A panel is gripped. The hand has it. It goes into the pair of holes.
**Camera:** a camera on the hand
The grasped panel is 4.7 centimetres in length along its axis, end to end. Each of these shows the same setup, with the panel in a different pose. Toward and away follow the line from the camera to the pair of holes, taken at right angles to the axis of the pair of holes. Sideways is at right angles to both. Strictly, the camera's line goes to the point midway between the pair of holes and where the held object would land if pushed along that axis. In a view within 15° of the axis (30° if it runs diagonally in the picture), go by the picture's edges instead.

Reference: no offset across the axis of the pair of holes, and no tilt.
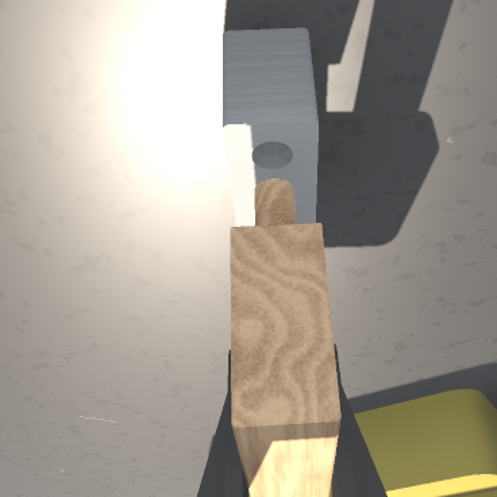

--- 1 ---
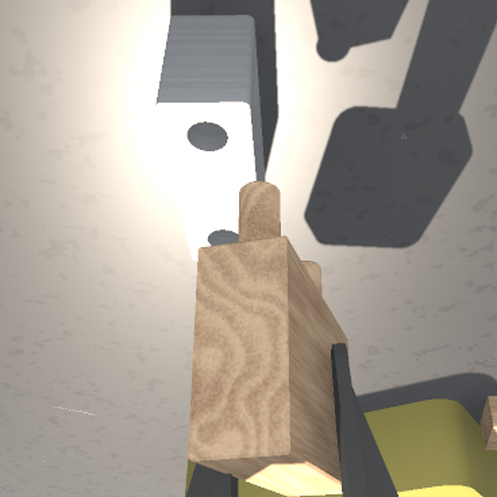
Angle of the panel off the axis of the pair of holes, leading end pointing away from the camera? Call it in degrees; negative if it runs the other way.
-9

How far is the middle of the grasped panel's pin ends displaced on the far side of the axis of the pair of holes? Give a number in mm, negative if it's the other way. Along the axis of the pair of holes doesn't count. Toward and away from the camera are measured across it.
-4.0

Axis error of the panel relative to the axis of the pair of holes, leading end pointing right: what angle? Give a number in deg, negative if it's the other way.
-2

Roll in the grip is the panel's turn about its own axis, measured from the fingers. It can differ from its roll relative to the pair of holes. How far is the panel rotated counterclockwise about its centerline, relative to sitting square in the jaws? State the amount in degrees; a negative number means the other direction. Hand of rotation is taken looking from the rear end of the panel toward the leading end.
+15

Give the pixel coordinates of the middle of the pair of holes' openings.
[216, 193]

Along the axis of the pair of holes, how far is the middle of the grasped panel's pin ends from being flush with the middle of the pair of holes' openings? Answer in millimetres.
12.5 mm

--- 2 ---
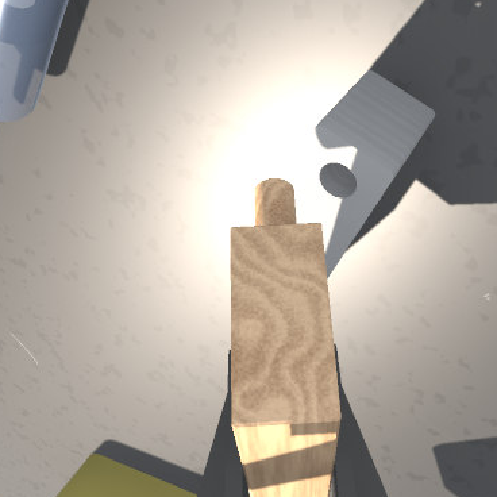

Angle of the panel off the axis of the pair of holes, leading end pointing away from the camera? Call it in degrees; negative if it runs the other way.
-1

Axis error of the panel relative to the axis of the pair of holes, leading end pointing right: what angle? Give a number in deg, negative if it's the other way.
-33

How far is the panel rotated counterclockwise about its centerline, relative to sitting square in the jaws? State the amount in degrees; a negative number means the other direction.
0

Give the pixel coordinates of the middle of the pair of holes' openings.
[307, 234]

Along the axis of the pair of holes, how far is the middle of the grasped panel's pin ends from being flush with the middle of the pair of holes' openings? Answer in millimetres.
6.7 mm

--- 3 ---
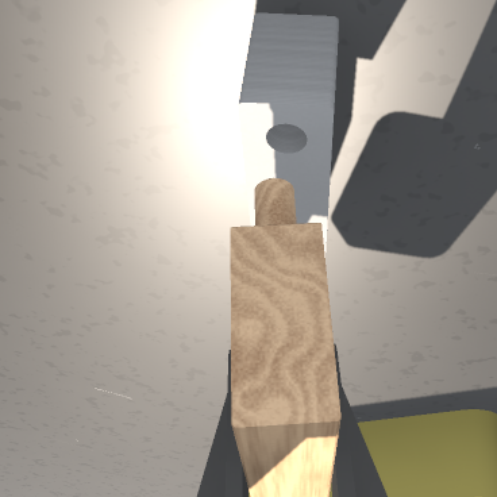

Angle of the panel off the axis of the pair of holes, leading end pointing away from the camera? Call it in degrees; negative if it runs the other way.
0

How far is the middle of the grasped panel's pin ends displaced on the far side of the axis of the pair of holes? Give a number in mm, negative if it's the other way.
+1.8

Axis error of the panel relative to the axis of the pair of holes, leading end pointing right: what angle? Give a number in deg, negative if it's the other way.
-8

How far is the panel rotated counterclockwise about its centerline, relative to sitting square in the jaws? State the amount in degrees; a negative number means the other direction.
0

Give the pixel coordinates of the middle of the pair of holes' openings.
[287, 195]

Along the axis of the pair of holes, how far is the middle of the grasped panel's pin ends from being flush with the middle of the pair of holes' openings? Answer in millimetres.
10.7 mm

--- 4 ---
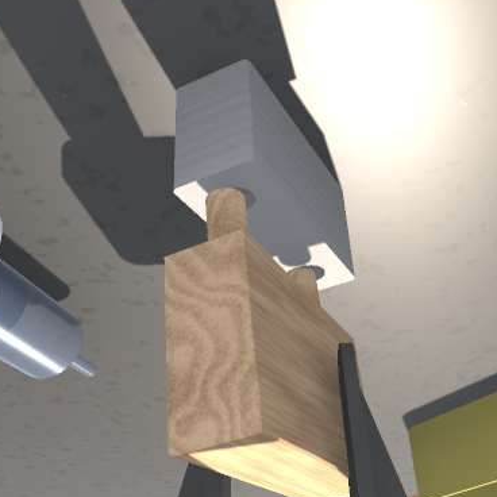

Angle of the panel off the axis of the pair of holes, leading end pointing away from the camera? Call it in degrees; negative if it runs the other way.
0

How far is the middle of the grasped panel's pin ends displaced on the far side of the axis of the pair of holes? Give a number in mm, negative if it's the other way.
-4.7

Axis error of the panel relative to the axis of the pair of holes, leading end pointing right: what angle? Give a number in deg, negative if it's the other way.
-3

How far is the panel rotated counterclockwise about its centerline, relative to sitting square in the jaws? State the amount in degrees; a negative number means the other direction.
+24

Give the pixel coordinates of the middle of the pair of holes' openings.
[275, 240]

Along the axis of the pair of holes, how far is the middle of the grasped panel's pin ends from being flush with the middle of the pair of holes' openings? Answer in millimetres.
2.8 mm

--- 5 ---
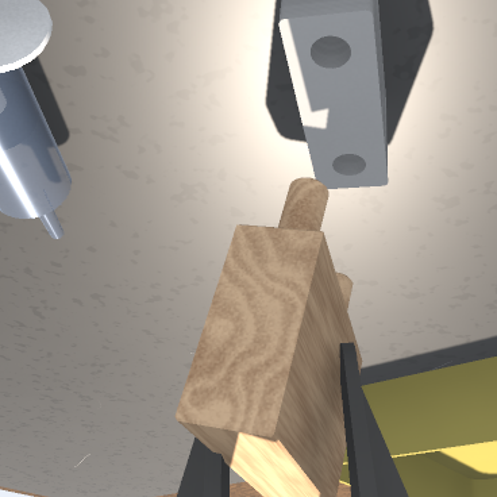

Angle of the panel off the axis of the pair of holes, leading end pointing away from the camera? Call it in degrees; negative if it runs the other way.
-2

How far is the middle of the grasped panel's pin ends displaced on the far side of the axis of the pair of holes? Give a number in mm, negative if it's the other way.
+7.3

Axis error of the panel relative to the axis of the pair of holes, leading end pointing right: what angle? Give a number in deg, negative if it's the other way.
+10

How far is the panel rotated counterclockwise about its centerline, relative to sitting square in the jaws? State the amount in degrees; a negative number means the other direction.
+12

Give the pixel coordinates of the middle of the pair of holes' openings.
[340, 114]

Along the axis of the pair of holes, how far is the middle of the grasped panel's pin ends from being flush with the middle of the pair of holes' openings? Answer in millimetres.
26.9 mm

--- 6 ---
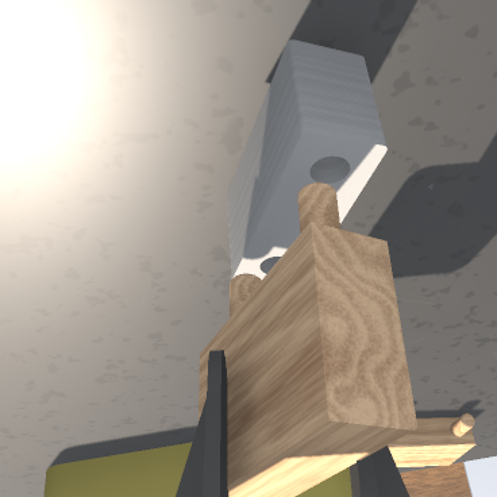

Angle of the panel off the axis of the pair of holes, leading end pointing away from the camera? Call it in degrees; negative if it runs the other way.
-1

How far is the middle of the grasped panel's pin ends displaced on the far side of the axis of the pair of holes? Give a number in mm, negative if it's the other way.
-2.4

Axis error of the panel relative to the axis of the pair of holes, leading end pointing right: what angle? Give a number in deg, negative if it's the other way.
+3

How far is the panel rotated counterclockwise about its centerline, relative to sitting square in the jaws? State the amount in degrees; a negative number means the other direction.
-27

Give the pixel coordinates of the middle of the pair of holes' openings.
[300, 222]

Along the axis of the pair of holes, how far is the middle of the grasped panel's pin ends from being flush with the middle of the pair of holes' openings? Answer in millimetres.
5.7 mm

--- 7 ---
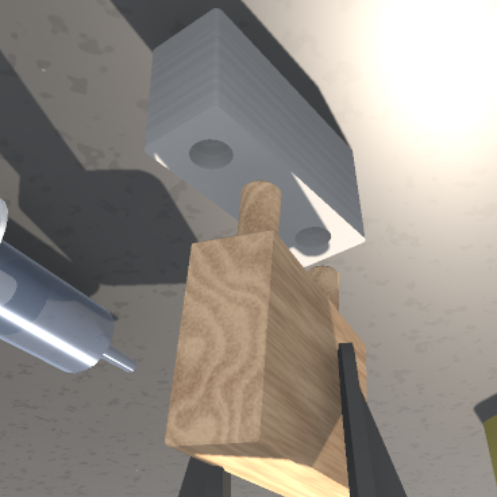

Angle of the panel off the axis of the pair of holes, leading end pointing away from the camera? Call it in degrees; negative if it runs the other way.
-5

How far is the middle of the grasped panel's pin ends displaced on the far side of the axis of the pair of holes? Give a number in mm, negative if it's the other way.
+5.7

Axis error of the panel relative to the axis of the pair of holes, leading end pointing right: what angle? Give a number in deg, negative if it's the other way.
+6

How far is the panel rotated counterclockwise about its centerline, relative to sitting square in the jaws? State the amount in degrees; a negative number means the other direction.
+21

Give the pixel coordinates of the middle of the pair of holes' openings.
[266, 200]

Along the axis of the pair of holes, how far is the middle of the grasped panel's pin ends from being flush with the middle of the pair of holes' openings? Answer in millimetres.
4.9 mm
